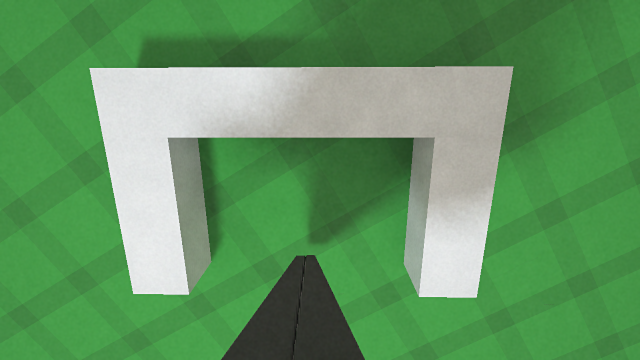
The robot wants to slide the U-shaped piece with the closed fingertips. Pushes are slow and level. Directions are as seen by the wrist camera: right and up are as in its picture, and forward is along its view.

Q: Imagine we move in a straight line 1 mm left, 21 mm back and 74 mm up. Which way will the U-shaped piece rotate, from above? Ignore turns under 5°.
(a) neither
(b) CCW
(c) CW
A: a
